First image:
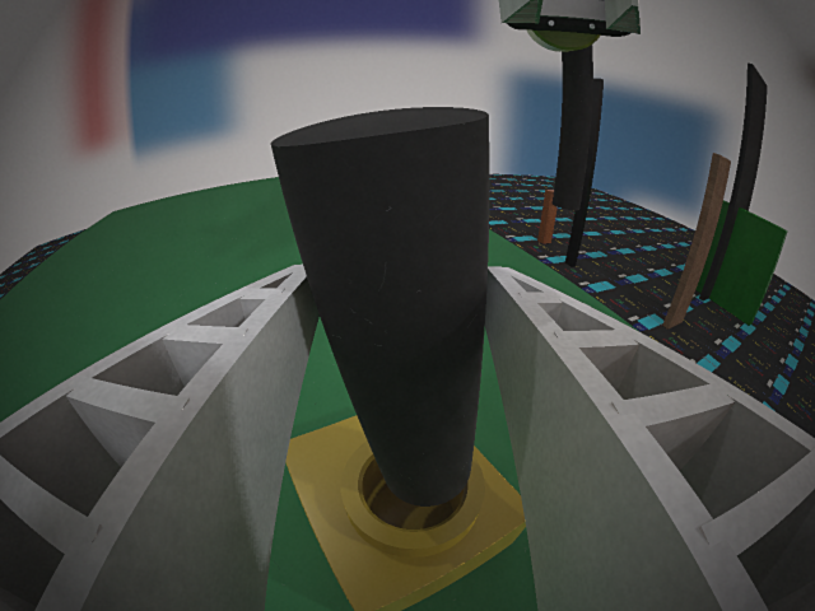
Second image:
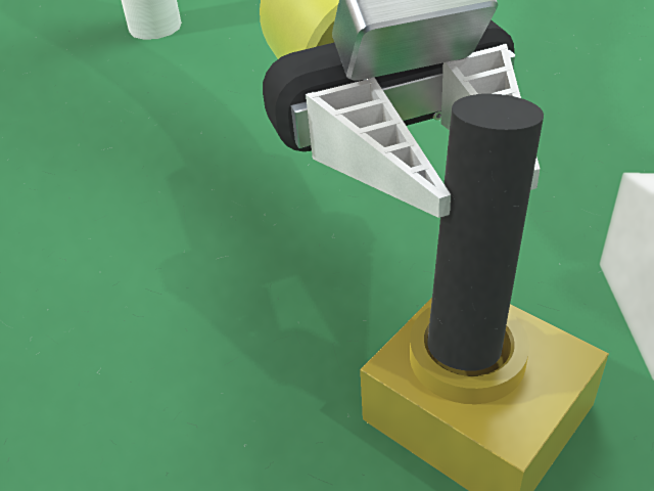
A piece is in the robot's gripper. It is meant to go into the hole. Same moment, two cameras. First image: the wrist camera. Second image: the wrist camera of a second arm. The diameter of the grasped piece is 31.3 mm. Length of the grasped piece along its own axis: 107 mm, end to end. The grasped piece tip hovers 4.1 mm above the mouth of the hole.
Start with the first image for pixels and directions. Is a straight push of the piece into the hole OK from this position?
No. Swing the piece's top 5.8 deg right and 7.5 deg to the far side, pivoting on its lower end. Shift the piece 4.4 mm left and 5.1 mm to the near side. Then push it straight in.

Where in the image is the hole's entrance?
[413, 482]

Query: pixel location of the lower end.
[426, 465]

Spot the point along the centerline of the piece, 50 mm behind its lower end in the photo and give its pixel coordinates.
[414, 380]

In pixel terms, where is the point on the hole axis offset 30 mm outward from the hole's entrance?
[414, 434]

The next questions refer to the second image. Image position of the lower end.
[464, 345]

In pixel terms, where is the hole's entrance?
[468, 340]

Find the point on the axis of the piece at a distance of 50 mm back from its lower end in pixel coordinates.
[478, 248]

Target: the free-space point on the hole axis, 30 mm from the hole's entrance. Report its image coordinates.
[473, 292]

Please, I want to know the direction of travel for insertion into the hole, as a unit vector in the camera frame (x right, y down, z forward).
[0.06, 0.74, 0.67]

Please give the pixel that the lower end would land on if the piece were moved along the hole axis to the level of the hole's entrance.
[463, 351]

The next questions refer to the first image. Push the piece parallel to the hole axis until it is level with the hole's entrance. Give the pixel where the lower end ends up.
[426, 471]
